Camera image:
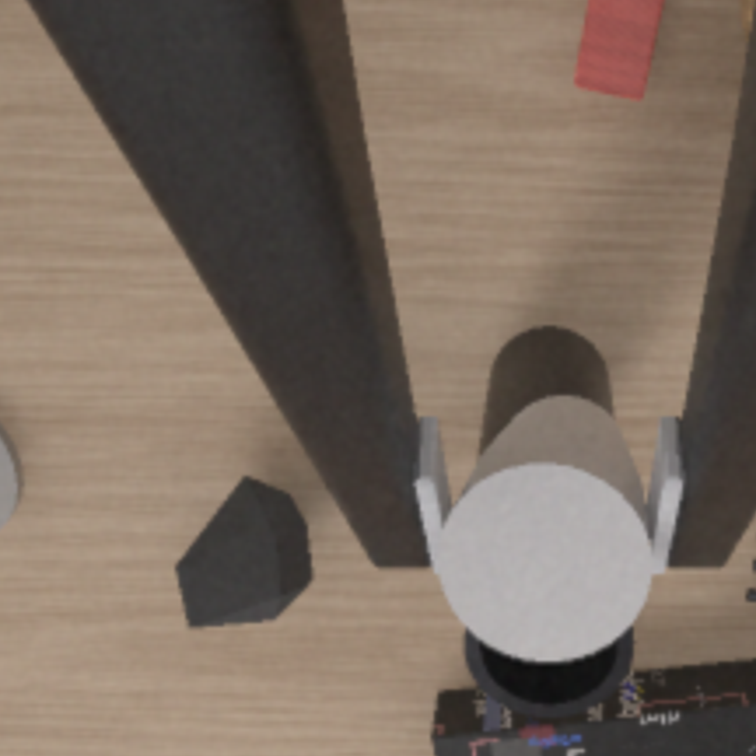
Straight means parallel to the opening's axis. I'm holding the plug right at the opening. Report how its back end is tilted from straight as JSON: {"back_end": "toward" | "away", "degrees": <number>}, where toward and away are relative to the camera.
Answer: {"back_end": "toward", "degrees": 4}
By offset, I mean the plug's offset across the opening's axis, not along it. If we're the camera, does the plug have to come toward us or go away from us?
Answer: away from us
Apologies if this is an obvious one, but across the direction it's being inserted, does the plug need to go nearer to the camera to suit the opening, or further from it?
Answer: further
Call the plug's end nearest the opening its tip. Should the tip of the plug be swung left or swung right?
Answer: It should be swung left.
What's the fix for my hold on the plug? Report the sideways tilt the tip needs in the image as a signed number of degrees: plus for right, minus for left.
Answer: -4°
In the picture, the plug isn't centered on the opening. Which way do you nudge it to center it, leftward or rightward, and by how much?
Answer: Leftward, 2.1 mm
